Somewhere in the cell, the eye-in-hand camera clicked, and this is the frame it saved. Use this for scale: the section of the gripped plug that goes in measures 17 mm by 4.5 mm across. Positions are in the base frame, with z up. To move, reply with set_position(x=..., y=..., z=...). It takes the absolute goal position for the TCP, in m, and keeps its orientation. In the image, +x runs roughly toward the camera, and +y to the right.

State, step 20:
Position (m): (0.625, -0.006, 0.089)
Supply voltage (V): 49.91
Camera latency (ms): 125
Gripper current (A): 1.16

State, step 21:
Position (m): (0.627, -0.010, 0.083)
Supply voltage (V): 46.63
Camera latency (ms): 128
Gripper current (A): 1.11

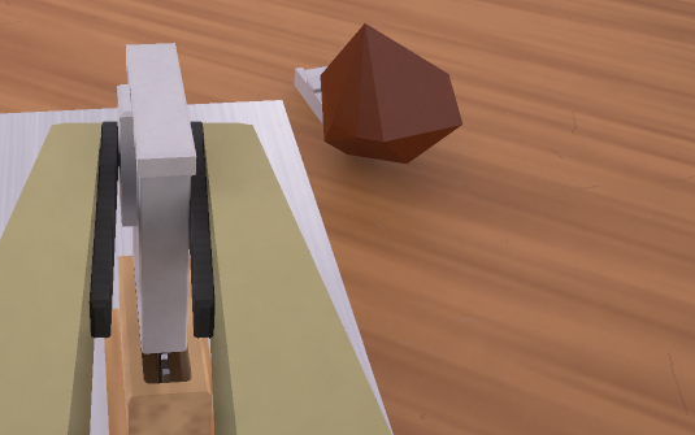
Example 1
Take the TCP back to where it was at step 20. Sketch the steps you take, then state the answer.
Now at (0.627, -0.010, 0.083)
Move by (-0.002, 0.004, 0.006)
x: 0.627 - 0.002 = 0.625
y: -0.010 + 0.004 = -0.006
z: 0.083 + 0.006 = 0.089
=> set_position(x=0.625, y=-0.006, z=0.089)
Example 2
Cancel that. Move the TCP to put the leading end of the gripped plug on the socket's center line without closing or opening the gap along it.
set_position(x=0.626, y=-0.010, z=0.083)
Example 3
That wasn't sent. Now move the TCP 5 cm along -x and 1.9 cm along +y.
set_position(x=0.577, y=0.009, z=0.083)
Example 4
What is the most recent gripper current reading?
1.11 A
